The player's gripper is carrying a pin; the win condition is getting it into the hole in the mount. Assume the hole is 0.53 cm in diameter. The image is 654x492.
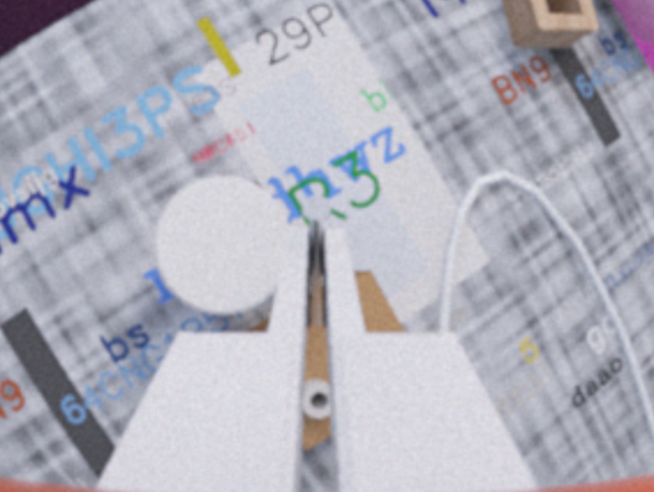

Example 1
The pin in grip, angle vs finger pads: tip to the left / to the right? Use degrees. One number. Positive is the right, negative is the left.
0
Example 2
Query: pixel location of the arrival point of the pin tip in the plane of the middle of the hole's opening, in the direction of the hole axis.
(316, 327)
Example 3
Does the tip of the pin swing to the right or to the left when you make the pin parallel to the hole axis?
left
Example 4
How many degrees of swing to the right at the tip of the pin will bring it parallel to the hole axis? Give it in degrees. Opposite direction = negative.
-9
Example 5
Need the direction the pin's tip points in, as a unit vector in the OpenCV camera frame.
[0.00, 0.46, 0.89]
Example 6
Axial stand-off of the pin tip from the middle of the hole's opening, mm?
0 mm
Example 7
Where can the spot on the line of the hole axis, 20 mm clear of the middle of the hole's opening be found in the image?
(334, 416)
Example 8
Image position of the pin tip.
(316, 327)
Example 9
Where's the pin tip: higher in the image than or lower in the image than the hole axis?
higher
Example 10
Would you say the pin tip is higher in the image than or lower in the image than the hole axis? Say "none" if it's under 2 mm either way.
higher
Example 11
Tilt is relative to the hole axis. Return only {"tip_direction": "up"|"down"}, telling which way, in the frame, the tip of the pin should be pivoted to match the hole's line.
{"tip_direction": "up"}
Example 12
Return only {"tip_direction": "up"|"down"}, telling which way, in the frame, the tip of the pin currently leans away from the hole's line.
{"tip_direction": "down"}
